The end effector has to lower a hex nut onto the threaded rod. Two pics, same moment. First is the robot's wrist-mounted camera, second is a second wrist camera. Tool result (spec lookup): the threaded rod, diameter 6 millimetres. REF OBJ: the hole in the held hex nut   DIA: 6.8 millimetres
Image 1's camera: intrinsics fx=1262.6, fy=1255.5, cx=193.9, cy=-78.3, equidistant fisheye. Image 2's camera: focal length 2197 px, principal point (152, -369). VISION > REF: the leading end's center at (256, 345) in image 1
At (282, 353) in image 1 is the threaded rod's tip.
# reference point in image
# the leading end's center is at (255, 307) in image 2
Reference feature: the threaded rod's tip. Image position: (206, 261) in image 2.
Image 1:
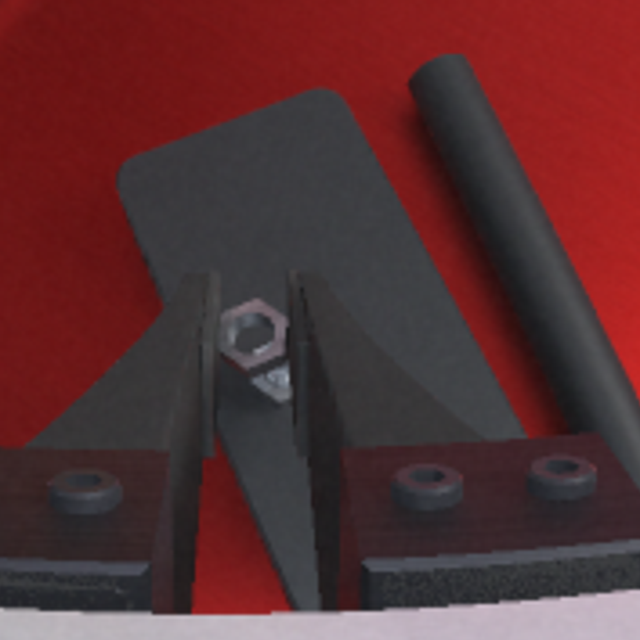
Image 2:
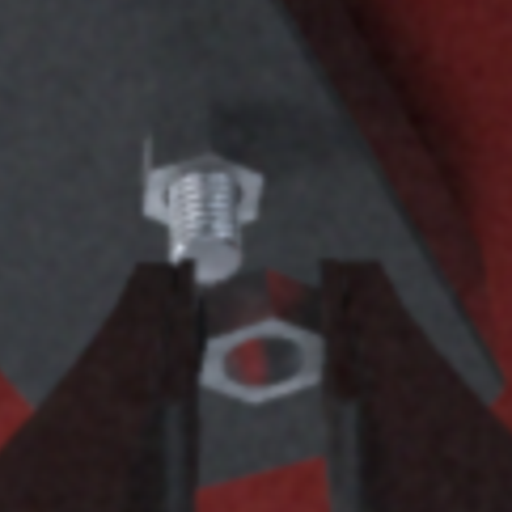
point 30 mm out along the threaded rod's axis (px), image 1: (274, 274)
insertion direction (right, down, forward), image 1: [0.09, 0.64, 0.76]
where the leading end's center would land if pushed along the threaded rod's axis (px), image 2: (251, 256)
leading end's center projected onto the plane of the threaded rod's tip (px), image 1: (257, 357)
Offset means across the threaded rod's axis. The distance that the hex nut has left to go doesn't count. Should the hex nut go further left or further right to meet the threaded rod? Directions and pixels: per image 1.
right
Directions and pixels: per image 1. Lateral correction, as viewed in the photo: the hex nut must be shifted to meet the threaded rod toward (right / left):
Right
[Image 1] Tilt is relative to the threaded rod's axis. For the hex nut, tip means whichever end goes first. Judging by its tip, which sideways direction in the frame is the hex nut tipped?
Right
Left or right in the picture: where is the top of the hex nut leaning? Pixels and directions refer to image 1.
Left
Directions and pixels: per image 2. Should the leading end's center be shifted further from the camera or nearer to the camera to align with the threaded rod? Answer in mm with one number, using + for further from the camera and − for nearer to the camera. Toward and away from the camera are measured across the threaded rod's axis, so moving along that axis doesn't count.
0
